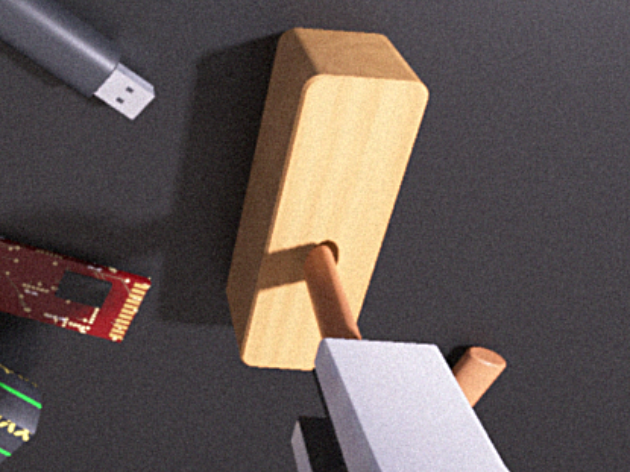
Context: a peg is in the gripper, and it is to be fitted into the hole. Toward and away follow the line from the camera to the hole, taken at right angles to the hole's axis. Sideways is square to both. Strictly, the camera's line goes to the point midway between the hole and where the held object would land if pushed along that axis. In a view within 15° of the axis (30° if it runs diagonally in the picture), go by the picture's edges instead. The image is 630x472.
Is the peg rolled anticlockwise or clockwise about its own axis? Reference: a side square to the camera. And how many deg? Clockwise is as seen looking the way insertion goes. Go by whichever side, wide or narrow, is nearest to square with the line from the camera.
clockwise, 24°

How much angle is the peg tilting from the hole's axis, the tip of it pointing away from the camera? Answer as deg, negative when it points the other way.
+5

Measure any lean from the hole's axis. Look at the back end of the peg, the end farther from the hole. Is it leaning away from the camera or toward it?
Toward it

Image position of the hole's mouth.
(323, 260)

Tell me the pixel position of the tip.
(317, 264)

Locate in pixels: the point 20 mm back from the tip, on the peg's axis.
(337, 328)

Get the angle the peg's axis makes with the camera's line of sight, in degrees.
40°

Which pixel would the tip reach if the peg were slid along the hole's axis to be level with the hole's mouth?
(315, 259)

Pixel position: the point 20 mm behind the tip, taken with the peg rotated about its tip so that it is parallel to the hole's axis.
(343, 333)

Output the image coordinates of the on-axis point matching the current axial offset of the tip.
(324, 265)
